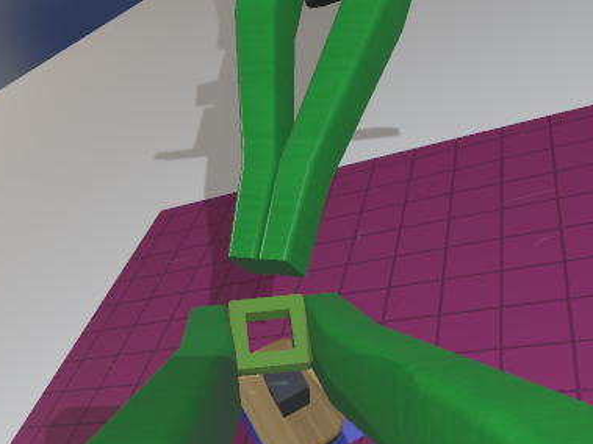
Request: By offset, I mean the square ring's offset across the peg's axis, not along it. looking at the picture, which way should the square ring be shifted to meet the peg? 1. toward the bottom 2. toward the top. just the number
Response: 1
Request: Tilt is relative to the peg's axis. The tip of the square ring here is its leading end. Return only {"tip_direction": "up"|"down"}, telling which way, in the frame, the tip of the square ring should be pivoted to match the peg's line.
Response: {"tip_direction": "up"}
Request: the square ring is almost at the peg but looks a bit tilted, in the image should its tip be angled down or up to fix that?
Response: its tip should be angled up.
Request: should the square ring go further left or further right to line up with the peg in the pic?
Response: further right
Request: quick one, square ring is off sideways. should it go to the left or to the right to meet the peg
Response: to the right
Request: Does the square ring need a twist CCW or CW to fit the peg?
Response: It needs a 22° twist CCW.
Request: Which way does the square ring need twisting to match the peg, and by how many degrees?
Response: Counterclockwise, 22°
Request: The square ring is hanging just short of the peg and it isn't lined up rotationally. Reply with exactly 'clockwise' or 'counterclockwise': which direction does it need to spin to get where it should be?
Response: counterclockwise
